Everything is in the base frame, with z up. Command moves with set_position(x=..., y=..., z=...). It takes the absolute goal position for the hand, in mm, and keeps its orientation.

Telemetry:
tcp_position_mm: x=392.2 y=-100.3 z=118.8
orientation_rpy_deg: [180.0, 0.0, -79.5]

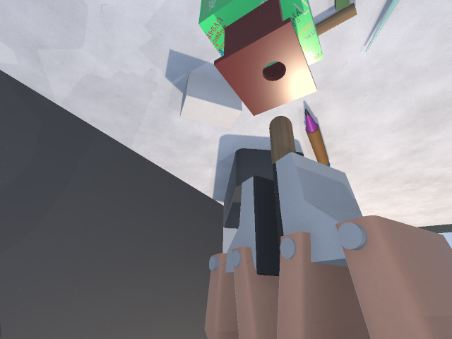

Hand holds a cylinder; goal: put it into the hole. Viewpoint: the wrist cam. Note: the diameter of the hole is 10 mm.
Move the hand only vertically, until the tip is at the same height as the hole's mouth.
set_position(x=392.2, y=-100.3, z=92.4)
